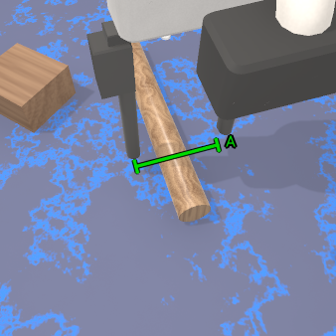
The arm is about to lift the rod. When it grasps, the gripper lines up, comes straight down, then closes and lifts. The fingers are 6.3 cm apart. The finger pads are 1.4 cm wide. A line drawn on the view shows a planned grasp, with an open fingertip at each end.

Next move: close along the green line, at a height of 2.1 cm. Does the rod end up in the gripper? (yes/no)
no
